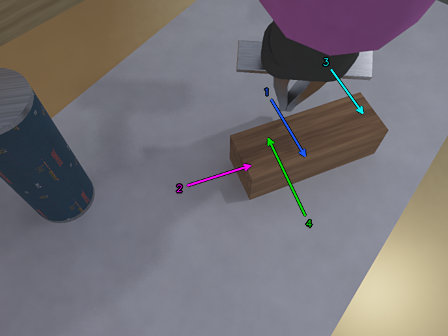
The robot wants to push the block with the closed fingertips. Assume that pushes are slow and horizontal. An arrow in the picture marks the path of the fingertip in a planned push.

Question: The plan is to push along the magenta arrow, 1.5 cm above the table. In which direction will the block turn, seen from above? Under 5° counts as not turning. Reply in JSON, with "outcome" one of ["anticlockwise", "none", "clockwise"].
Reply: {"outcome": "none"}

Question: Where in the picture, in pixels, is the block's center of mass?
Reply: [306, 145]

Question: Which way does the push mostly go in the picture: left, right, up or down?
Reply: right

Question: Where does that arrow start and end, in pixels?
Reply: From [188, 185] to [249, 165]
